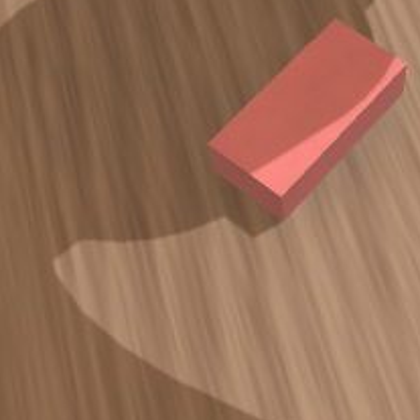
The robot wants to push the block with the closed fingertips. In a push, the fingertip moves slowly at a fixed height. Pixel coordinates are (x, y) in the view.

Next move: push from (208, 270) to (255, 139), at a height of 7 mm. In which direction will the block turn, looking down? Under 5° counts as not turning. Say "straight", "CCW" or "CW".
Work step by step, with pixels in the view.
In the view, it goes mostly up.
The center of mass is at (310, 117).
The push's line passes left of the center of mass.
Pushing up, left of the center of mass, turns it clockwise.
Answer: CW
